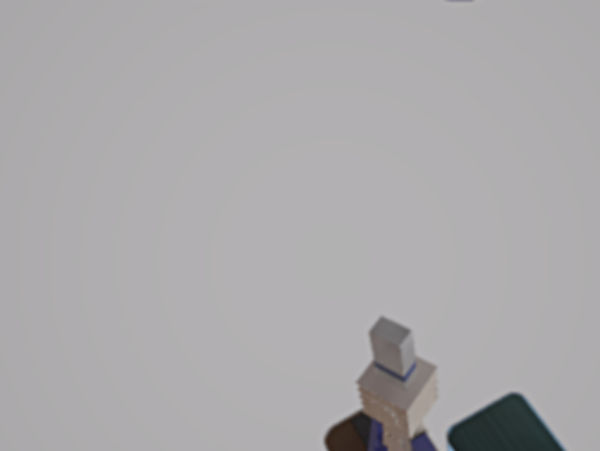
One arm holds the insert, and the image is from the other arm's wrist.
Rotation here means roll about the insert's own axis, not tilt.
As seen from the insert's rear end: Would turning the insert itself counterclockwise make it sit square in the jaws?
yes

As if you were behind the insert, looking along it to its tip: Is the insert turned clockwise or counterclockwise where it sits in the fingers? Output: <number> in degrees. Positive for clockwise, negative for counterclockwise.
26.5

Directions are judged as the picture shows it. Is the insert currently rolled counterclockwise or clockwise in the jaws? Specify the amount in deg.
26.5° counterclockwise
